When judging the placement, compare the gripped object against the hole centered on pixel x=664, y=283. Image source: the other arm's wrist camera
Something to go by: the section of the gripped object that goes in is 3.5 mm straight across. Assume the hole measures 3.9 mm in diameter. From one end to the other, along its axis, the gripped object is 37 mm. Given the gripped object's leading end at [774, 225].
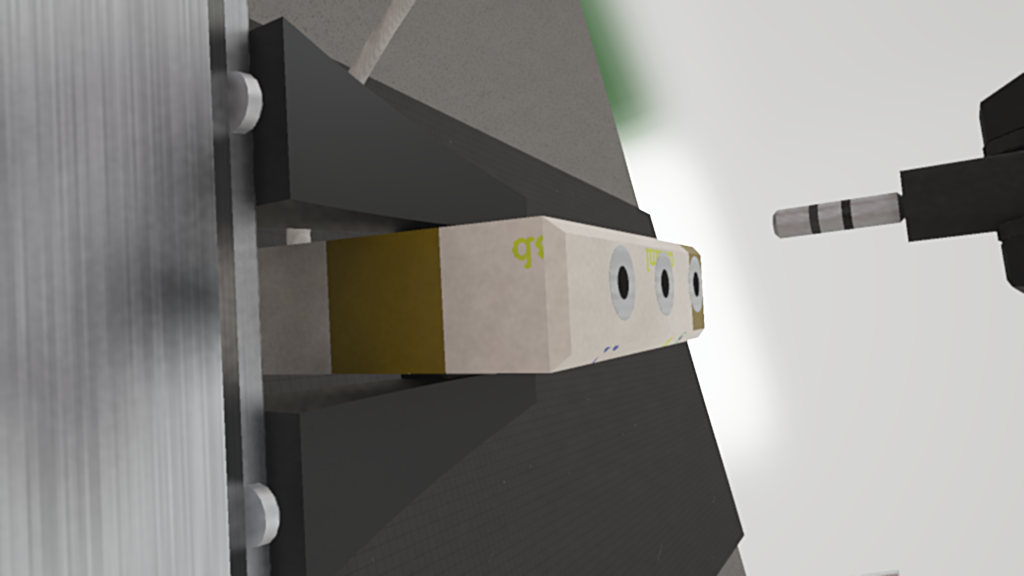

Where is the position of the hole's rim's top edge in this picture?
[663, 269]
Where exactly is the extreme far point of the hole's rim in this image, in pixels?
[668, 282]
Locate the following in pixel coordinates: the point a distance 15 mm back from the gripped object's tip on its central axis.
[914, 205]
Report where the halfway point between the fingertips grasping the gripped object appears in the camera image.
[1007, 205]
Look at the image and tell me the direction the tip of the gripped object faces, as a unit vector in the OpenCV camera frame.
[-0.87, 0.11, 0.48]
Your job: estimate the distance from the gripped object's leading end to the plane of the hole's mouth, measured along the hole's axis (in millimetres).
15
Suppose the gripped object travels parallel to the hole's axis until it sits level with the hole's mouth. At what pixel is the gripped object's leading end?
[654, 236]
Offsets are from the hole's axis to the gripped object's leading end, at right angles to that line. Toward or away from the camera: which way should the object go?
Away from the camera
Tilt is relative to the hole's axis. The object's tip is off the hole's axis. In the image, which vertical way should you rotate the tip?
Up
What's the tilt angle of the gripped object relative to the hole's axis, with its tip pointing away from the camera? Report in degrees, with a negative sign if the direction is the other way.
1
